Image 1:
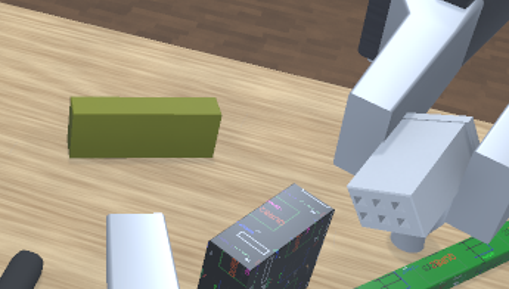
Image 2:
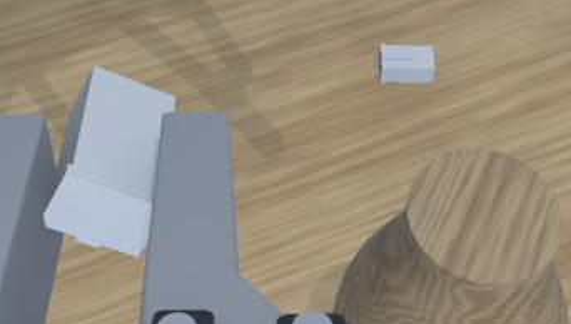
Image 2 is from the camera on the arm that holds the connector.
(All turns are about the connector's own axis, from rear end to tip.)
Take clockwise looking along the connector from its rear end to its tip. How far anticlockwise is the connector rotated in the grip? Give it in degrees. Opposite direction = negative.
-28
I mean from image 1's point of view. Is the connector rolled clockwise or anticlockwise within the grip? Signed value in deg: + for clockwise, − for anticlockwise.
-28
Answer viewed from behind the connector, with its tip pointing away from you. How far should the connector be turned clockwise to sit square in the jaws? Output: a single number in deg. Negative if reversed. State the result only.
-28
